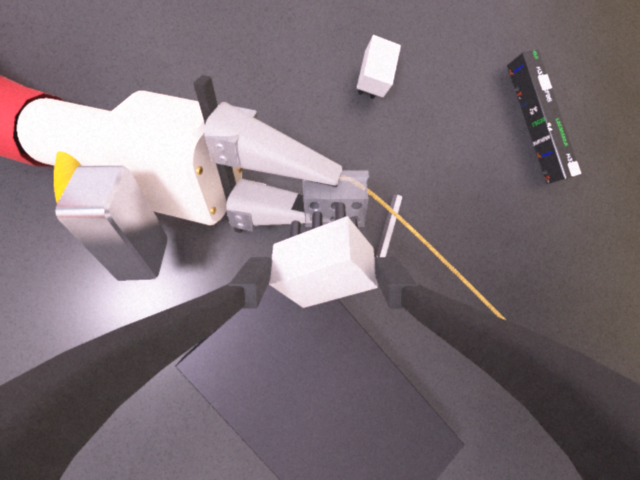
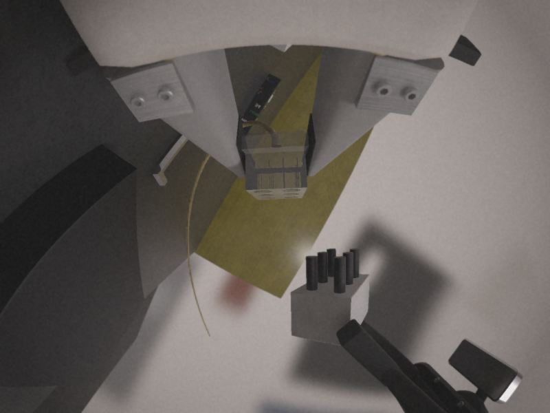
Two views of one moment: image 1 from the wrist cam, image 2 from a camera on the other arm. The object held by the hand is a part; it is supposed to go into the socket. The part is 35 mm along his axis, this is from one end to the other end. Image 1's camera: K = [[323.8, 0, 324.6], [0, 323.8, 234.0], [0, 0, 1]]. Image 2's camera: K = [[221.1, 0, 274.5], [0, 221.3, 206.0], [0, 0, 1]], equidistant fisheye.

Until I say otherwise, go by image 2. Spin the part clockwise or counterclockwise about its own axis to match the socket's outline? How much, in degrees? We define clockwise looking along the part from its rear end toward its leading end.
clockwise, 31°

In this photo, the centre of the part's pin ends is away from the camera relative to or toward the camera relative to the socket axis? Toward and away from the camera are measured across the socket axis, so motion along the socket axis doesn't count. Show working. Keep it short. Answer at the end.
Image 2: leading end at (335, 252), socket at (278, 194)
Image 1: leading end at (323, 222), socket at (335, 213)
Let g be the gap along the axis, d the offset away from image 2's camera, and s the offset to the right in image 2
s ≈ 24.9 mm
In image 2 it looks 26.1 mm out along the axis: 0.99 g + 0.13 d - 0.02 s = 26.1
In image 1 it looks -5.6 mm across the axis (right is positive): 1.0 d - 0.04 s = -5.6
Solving: g = 27.5 mm, d = -4.6 mm
=> toward

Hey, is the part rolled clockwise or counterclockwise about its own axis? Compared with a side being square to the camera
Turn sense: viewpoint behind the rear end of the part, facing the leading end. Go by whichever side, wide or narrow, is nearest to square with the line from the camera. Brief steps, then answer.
Across its leading end, its midline runs from (319, 252) to (351, 252)
Square to the camera, that would run from (317, 253) to (352, 251)
So it's rolled about 19° counterclockwise
=> counterclockwise

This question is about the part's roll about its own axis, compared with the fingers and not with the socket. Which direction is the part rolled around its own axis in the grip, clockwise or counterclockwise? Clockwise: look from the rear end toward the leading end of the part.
counterclockwise

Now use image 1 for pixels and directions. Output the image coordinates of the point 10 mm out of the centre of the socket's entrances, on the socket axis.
(335, 226)

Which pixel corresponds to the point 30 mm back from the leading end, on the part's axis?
(323, 276)

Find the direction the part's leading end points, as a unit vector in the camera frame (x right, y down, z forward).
[0.00, -0.79, 0.62]

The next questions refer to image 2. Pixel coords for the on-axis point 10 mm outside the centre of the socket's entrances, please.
(279, 216)

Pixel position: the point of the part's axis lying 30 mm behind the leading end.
(334, 315)

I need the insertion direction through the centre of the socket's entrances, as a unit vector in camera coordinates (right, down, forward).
[-0.03, -1.00, 0.08]

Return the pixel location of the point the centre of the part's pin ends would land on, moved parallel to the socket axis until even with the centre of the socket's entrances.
(332, 190)

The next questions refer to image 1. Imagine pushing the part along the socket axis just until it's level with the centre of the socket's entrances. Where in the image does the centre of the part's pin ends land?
(324, 182)
